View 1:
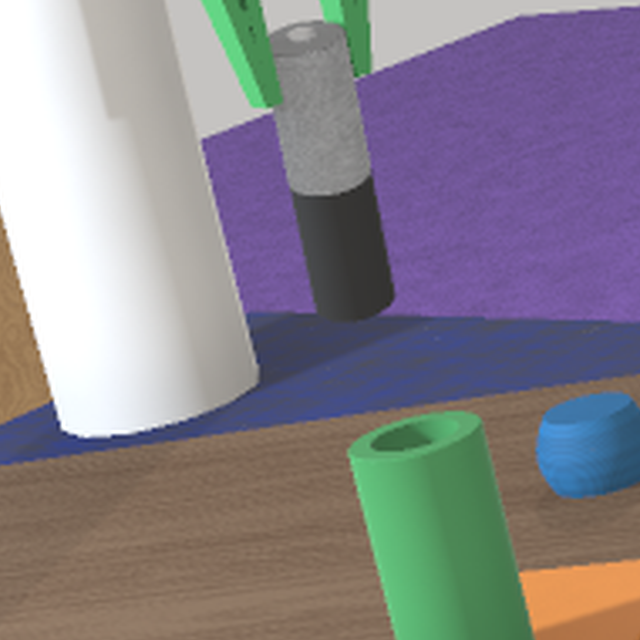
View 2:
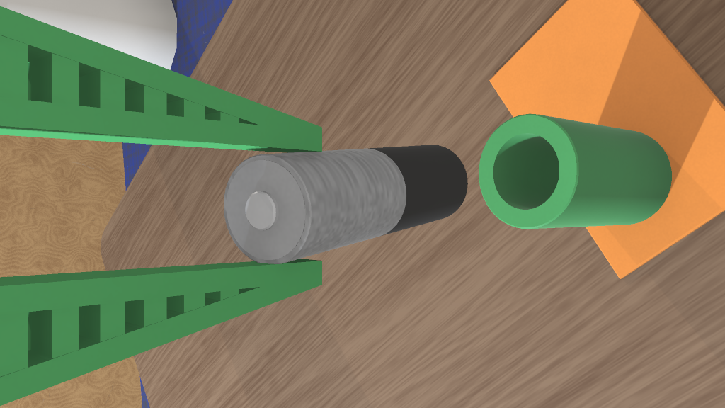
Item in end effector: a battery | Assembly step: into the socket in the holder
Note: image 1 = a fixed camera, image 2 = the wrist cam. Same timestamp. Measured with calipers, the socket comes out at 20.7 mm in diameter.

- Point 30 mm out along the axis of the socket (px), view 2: [456, 167]

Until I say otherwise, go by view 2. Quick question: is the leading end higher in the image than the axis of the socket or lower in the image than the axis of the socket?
Lower

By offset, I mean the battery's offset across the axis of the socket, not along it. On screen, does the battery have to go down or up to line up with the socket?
Up
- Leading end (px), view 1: [355, 302]
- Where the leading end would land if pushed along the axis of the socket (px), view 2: [509, 185]
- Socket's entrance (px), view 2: [525, 171]
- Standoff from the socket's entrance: 32.7 mm

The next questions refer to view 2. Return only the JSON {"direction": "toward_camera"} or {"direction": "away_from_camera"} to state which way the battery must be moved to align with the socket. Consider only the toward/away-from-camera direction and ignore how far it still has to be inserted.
{"direction": "toward_camera"}

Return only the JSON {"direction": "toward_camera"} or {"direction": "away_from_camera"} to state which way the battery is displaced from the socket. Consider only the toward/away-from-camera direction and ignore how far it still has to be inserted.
{"direction": "away_from_camera"}
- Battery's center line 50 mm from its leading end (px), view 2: [316, 201]
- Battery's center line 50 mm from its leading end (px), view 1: [314, 101]

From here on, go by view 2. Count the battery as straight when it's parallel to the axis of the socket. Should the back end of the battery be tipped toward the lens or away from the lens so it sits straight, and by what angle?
Away from the lens, 15°
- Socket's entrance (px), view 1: [414, 435]
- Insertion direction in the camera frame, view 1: [0.22, 0.94, 0.27]
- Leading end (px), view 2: [433, 182]

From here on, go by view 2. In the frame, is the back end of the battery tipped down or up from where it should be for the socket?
down

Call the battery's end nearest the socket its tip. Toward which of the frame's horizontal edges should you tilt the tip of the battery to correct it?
Toward the bottom edge
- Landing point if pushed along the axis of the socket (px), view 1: [389, 438]
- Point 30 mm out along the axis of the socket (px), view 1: [383, 310]

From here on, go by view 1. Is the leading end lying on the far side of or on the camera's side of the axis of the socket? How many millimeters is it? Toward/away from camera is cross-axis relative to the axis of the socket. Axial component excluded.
Far side, 2.5 mm

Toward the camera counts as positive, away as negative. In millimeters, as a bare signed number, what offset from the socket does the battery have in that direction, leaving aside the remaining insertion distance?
-2.5
